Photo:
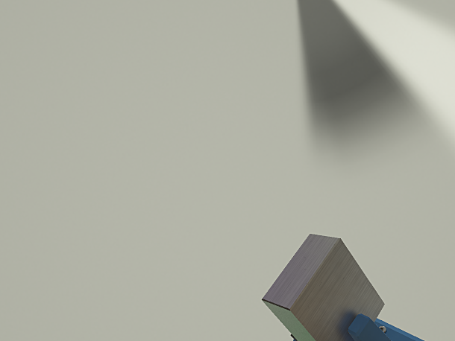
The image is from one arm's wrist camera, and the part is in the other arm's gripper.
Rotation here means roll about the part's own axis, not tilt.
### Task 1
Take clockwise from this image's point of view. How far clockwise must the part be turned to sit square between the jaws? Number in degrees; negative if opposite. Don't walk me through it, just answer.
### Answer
6

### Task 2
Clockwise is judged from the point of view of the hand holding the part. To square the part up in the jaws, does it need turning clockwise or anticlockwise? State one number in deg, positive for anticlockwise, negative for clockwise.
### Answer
6

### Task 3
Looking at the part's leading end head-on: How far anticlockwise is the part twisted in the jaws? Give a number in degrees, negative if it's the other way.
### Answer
6

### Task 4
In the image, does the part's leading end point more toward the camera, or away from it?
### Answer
Toward

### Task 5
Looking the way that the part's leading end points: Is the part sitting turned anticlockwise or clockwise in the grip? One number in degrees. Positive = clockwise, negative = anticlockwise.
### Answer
6
